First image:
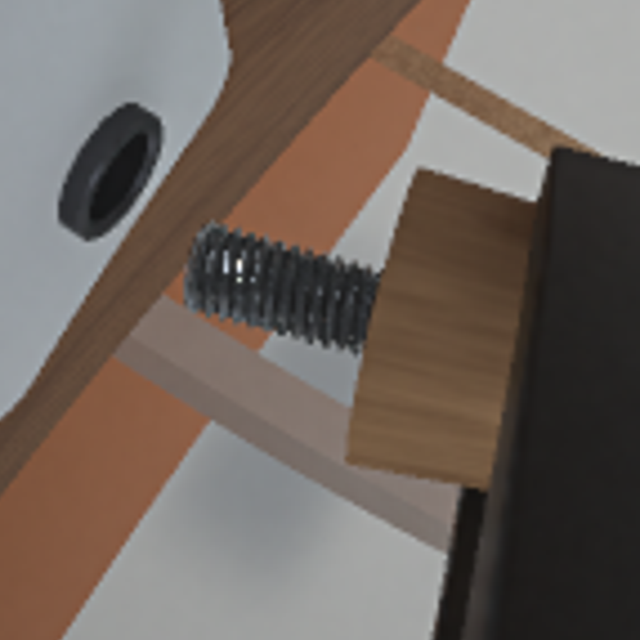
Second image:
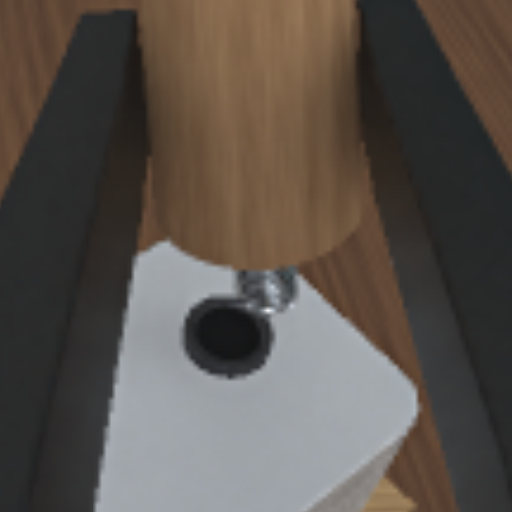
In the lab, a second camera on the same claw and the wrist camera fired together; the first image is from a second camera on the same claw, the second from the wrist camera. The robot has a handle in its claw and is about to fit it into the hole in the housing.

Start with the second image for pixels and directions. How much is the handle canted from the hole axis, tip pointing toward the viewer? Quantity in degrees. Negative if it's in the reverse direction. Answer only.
+6
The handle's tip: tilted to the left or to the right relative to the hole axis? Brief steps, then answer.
Tip at (266, 294)
30 mm back along its center line: (256, 144)
If it were straight, that would be at (304, 169)
The difference has a component of 53.5 px to the left
At about 7.13 px/mm, that's 53.5 / 7.13 = 7.5 mm
Its rear end leans asin(7.5 / 30) = 14° that way, so its tip points to the right
=> right
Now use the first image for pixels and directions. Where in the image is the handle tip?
(198, 265)
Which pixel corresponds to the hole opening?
(124, 180)
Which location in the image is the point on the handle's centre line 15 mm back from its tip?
(334, 302)
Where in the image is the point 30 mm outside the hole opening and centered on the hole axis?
(368, 331)
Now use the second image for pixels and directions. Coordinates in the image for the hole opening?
(229, 330)
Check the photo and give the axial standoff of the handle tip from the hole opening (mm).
10.9
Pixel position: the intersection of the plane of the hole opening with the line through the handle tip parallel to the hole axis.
(255, 331)
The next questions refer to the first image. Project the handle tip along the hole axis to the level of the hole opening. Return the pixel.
(115, 211)
